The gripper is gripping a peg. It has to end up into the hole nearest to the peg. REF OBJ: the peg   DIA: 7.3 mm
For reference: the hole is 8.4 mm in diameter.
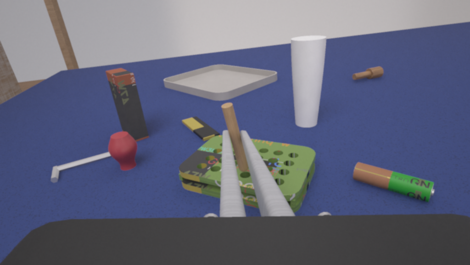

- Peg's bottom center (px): (244, 170)
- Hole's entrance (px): (245, 174)
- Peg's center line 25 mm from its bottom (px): (237, 143)
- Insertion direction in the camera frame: [0.08, 0.90, 0.42]
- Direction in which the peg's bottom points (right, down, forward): [0.22, 0.84, 0.50]
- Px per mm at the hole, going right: 1.3
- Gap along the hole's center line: 5.4 mm
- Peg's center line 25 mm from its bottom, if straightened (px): (241, 140)
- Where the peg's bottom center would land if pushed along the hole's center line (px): (244, 176)
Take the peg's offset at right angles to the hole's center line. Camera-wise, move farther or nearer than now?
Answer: Farther
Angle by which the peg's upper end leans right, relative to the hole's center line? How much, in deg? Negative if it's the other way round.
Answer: -8.2
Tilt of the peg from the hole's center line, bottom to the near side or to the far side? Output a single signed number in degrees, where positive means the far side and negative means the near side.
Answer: 5.5
